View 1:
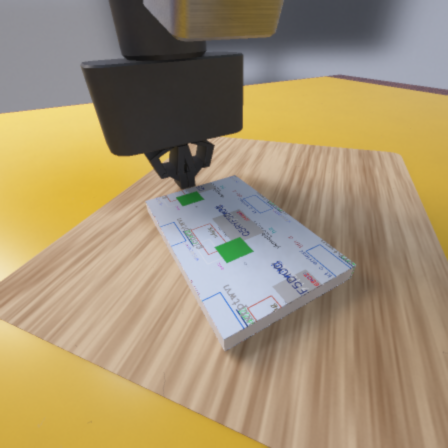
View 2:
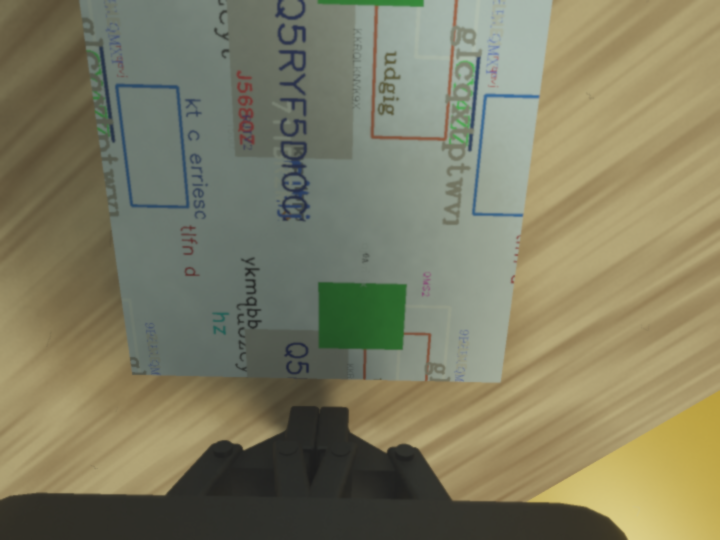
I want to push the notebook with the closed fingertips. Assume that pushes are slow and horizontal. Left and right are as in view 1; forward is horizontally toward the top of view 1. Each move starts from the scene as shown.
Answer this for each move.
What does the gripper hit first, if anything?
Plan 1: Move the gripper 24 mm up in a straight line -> Nothing
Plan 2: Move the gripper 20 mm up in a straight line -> Nothing
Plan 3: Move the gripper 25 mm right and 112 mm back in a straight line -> The notebook
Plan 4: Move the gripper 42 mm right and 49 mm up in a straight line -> Nothing
